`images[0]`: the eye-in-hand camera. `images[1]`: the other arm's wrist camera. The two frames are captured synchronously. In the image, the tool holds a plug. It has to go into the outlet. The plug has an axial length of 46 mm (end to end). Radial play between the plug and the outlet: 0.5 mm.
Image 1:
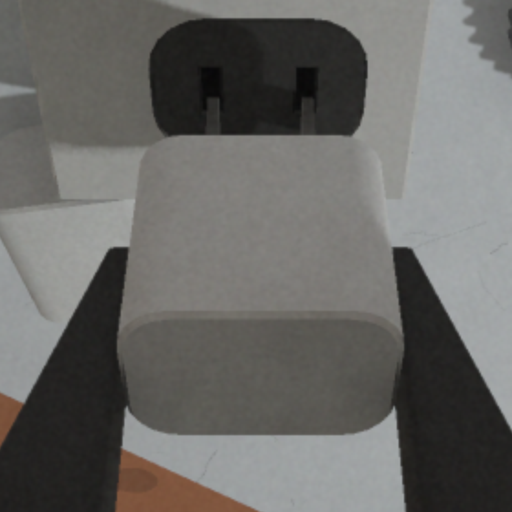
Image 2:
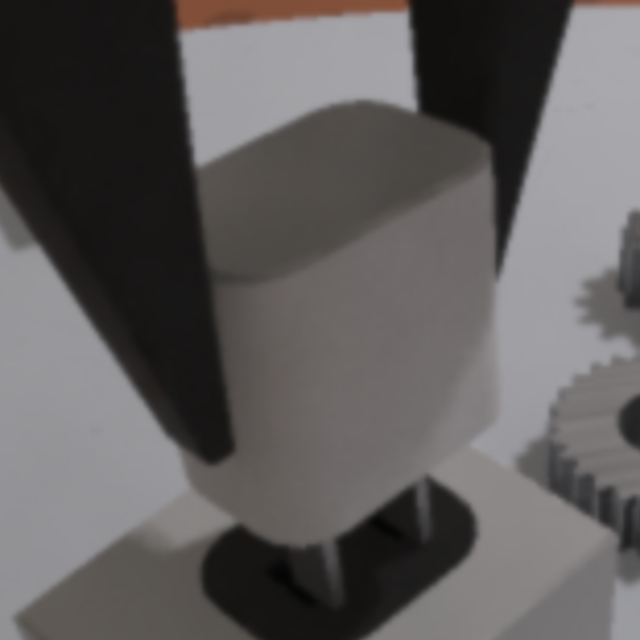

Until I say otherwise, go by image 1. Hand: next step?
Swing the plug's back end 2° further from the camera, pivoting on its tip. Move the plug 3.8 mm nearer to the camera. Then push it straight in.

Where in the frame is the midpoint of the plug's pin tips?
(260, 114)

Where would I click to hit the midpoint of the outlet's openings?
(258, 91)

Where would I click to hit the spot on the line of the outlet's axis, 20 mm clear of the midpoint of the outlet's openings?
(258, 194)

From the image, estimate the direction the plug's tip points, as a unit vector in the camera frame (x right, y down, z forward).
[0.00, -0.71, 0.70]

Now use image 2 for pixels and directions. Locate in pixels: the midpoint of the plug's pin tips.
(364, 561)

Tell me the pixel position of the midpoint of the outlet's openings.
(338, 547)

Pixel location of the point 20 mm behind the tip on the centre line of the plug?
(341, 414)

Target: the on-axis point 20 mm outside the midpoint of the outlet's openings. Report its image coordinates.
(318, 404)

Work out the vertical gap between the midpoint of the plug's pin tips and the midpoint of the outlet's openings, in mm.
0.3 mm

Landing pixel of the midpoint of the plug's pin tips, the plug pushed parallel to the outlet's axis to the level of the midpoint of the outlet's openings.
(365, 563)

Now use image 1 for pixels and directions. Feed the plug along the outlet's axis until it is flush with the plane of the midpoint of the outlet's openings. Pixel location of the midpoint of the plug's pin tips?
(260, 113)

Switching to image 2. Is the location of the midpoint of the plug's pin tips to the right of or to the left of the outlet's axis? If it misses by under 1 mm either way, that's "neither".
Right

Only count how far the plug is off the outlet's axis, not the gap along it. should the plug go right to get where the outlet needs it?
no
